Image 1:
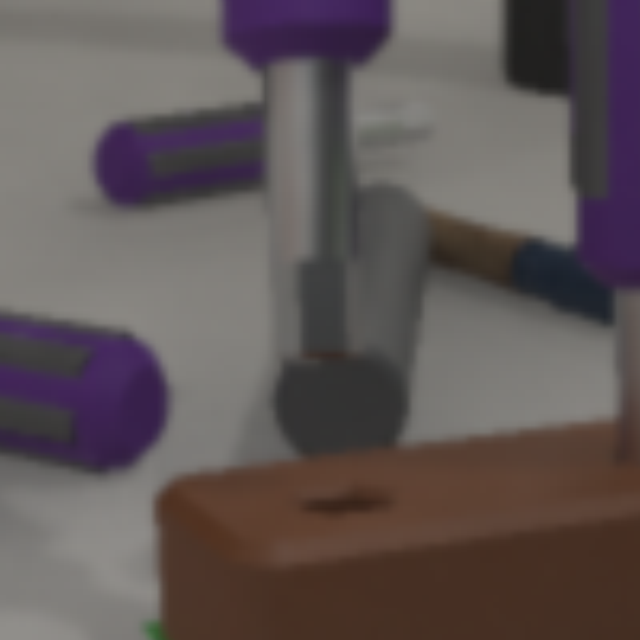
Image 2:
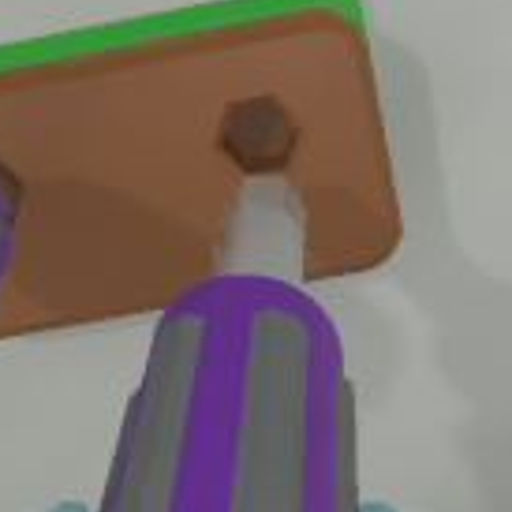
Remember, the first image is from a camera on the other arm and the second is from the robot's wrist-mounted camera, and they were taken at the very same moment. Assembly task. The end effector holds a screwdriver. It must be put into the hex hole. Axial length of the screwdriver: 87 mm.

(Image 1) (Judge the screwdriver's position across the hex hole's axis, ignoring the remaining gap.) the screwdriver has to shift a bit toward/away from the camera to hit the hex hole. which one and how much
toward, 5.2 mm

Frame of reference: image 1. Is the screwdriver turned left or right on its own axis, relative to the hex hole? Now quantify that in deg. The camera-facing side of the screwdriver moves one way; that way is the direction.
Left, 12.7 deg

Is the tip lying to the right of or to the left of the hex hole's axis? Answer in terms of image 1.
Left

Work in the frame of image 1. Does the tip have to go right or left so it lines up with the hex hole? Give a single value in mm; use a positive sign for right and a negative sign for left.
1.8

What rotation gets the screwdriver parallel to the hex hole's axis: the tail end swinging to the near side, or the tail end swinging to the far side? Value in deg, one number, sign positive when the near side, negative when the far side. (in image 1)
12.3

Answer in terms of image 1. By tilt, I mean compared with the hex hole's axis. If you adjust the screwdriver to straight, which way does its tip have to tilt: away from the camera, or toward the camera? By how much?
Away from the camera, 12.3 degrees
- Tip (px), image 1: (318, 359)
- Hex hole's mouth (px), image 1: (342, 498)
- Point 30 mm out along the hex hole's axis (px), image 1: (330, 207)
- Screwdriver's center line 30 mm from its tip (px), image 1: (308, 69)
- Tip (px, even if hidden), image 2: (265, 206)
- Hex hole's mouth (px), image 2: (259, 139)
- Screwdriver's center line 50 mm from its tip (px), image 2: (233, 472)
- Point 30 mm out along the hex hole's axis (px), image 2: (254, 190)
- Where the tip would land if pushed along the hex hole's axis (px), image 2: (266, 181)
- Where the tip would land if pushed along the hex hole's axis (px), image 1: (324, 486)

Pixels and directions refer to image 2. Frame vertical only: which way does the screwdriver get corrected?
Toward the top
